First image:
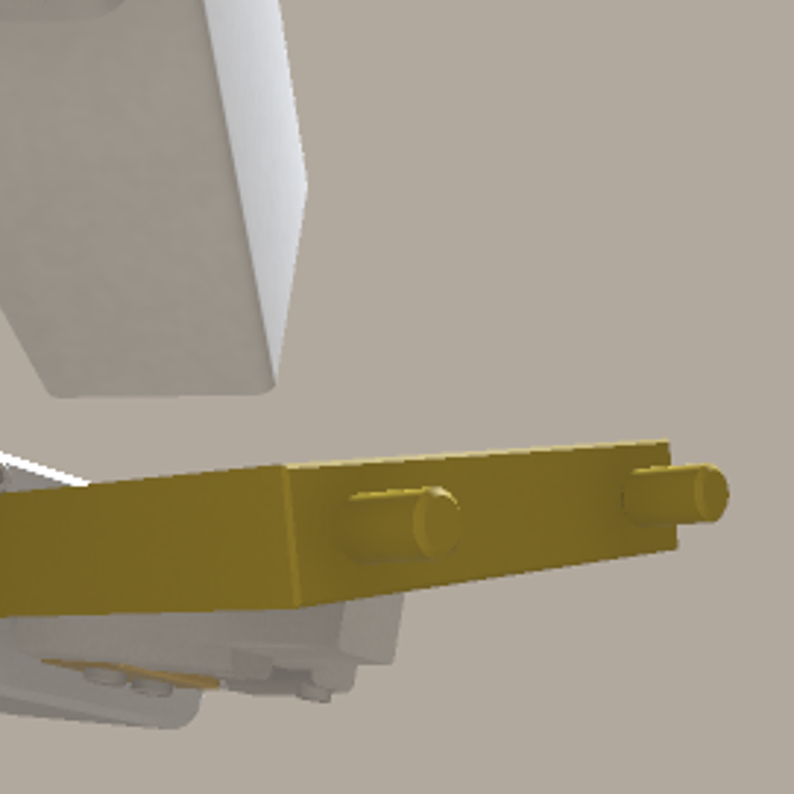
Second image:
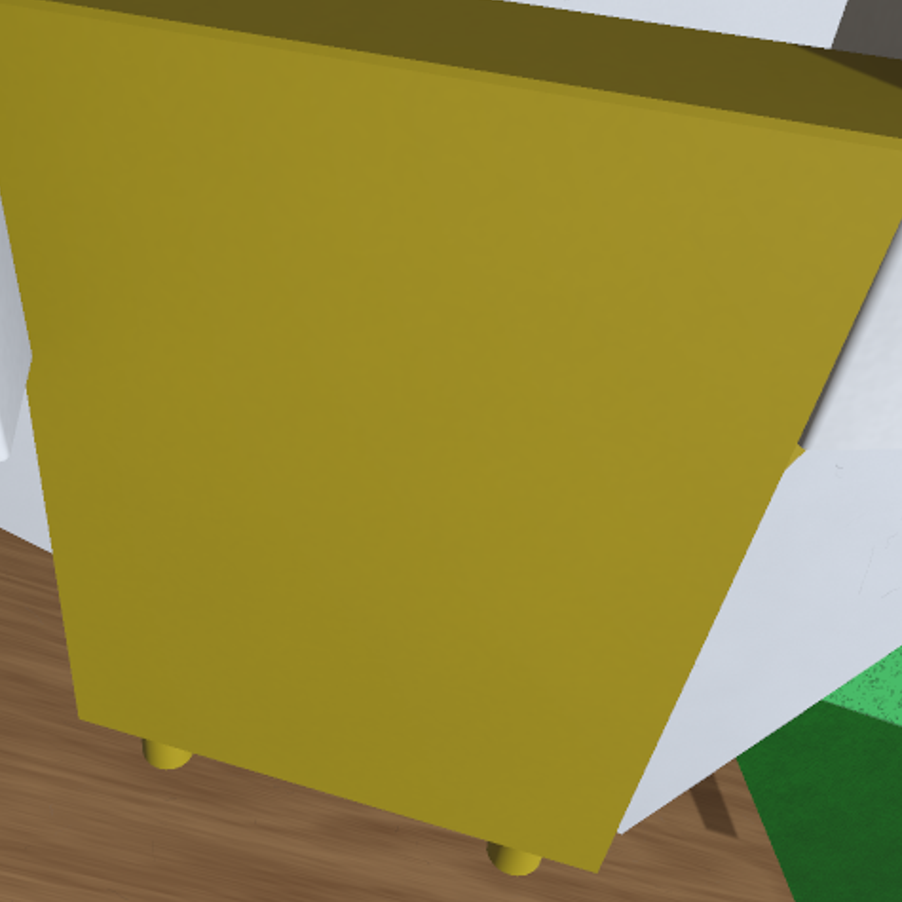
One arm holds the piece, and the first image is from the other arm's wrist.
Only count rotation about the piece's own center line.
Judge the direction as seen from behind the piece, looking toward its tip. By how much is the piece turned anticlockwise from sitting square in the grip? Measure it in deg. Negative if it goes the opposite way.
-19
